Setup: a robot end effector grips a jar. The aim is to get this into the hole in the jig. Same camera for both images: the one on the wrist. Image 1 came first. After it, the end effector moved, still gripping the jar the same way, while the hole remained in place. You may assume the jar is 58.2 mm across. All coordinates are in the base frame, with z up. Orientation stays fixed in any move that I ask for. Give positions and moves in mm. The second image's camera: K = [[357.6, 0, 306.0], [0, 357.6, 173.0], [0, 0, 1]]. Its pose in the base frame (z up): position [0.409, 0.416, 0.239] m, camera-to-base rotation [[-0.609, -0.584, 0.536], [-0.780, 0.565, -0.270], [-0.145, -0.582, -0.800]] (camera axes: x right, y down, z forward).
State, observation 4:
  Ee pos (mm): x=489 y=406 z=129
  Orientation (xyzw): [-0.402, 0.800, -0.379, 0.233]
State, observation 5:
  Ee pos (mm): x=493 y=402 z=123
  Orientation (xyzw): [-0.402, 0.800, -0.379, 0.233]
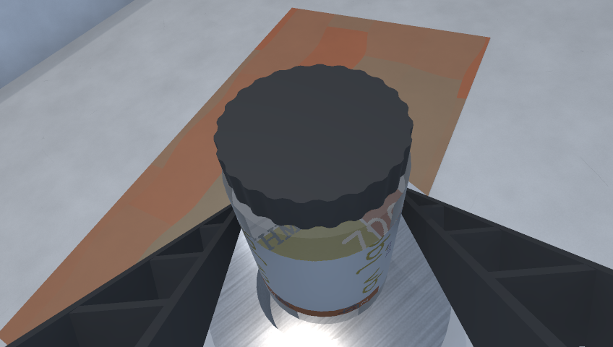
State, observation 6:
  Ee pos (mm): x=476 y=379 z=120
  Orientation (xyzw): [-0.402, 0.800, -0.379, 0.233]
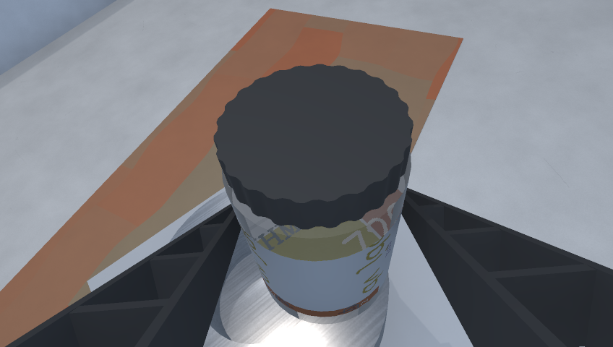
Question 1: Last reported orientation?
[-0.402, 0.800, -0.379, 0.233]
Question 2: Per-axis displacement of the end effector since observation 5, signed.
x=-17 y=-23 z=-3
